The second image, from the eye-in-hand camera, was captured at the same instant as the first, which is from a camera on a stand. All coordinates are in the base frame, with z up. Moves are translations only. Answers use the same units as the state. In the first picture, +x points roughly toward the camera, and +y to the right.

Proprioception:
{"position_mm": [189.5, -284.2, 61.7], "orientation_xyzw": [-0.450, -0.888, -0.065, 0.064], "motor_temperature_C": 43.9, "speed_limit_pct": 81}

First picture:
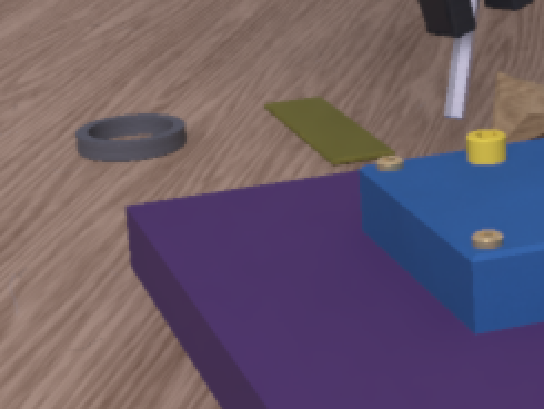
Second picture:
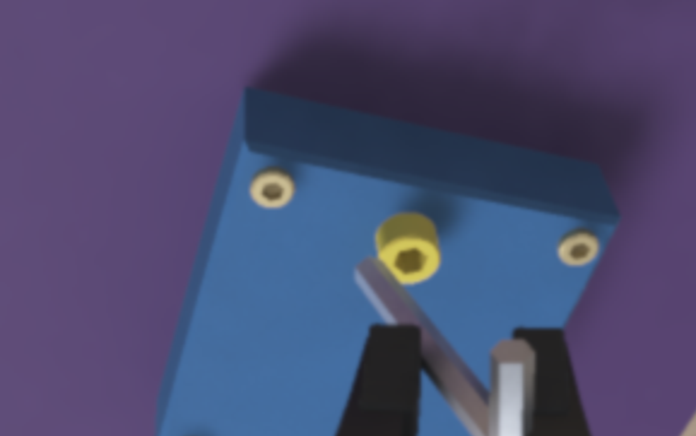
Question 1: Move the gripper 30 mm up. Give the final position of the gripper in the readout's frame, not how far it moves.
[189.5, -284.2, 91.7]

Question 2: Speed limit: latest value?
81%
